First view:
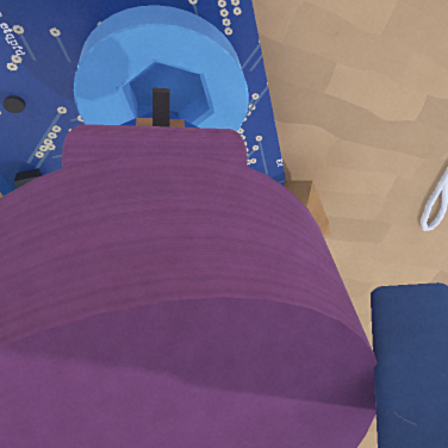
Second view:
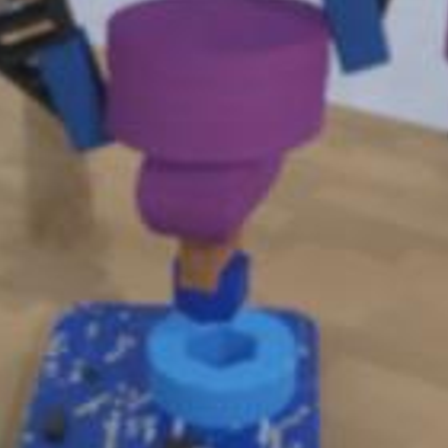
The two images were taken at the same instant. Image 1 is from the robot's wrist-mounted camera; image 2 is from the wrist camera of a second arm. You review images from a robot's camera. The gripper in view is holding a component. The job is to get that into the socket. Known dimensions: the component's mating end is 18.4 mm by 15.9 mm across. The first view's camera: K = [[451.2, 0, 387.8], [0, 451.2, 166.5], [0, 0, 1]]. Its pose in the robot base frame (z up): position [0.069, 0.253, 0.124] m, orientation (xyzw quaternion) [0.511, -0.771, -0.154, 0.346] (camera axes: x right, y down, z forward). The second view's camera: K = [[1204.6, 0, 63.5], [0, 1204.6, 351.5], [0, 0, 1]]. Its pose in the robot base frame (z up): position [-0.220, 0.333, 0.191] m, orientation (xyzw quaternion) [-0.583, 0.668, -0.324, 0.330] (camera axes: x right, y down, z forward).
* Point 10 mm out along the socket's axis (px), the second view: [221, 309]
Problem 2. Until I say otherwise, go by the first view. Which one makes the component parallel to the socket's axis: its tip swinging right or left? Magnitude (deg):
0°
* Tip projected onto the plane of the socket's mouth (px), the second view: [209, 349]
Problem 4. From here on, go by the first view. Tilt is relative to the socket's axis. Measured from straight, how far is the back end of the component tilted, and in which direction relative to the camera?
4°, toward the camera
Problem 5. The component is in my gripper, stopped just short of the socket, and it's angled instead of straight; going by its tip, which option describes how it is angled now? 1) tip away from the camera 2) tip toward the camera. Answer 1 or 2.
1
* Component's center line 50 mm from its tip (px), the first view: [163, 322]
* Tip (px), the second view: [210, 310]
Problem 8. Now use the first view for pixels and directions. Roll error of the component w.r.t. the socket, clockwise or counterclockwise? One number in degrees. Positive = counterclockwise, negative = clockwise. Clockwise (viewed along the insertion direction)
-17
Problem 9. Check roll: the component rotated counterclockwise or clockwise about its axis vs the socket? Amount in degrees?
Clockwise, 17°
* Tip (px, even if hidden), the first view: [160, 139]
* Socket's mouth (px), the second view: [221, 344]
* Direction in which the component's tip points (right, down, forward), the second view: [0.04, 0.86, 0.52]
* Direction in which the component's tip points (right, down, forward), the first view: [-0.39, -0.53, 0.75]
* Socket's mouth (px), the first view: [168, 100]
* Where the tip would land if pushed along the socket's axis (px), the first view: [159, 112]
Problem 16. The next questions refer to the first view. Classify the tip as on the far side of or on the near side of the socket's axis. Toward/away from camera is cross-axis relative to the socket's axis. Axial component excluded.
Far side
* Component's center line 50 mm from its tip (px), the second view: [215, 108]
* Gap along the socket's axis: 11.4 mm
